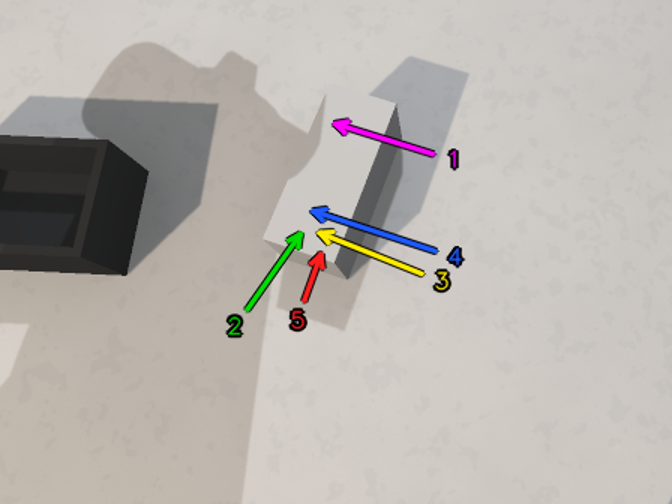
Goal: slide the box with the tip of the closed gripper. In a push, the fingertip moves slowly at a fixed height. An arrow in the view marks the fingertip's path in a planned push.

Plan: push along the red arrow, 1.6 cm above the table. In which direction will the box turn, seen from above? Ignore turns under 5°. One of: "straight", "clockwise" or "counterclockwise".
straight
